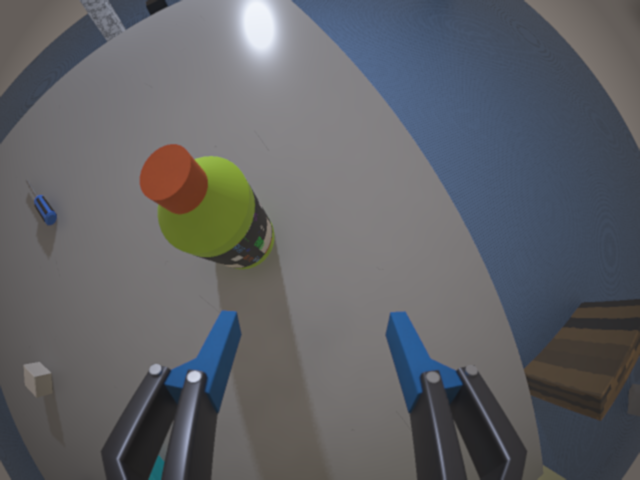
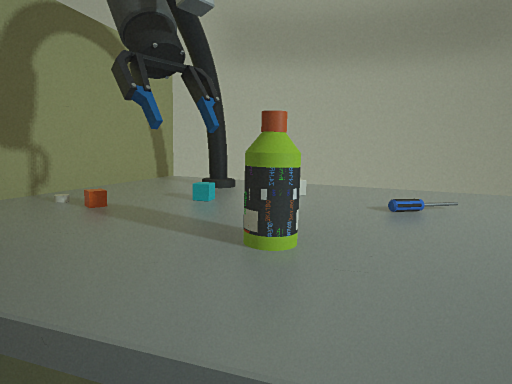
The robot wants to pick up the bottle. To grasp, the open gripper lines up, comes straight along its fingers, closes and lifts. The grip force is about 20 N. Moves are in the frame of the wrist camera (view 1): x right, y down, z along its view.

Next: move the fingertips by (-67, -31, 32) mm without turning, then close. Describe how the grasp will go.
It slips out as the fingers close.

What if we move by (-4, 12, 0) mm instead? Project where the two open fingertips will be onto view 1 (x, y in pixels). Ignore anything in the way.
(233, 347) and (377, 349)

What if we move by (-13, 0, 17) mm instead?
(224, 312) and (353, 314)

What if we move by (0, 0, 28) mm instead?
(254, 308) and (374, 308)

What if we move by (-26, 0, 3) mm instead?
(190, 317) and (329, 324)
